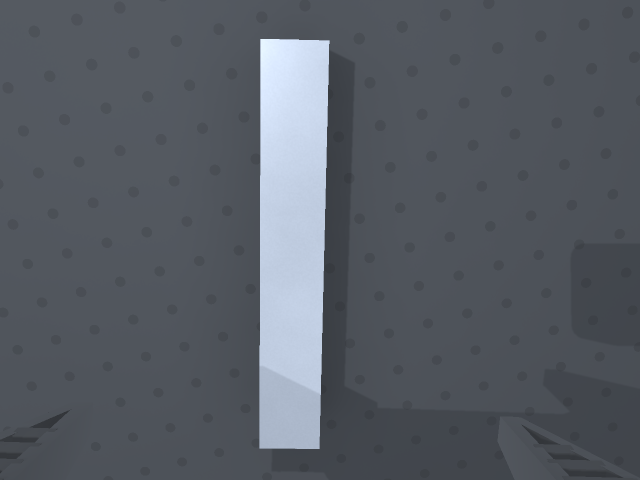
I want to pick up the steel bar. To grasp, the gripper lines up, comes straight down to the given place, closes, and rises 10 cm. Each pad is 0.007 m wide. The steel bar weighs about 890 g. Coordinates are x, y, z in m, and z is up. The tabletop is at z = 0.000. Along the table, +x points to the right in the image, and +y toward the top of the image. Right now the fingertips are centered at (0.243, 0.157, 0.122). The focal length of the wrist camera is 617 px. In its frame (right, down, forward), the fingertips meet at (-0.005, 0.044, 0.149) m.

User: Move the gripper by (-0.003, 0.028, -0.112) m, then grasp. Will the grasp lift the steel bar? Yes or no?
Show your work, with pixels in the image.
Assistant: Open fingertips: (175, 221) and (414, 231)
Their height above the table: 0.010 m
Way in: clear.
The fingers overlap it by 0.019 m from their tips.
Width at the pads: 0.024 m
Once gripped, the pads press on it head-on.
Weight: about 890 g
Center of mass: (293, 249), 0.009 m horizontally from the middle of where it's gripped
The pads can hold that.
Answer: Yes

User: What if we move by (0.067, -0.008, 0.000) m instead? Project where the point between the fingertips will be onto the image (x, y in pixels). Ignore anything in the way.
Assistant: (572, 449)

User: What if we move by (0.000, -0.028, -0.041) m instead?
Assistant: (300, 440)

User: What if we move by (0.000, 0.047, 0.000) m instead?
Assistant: (296, 230)

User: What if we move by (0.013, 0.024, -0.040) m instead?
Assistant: (342, 280)
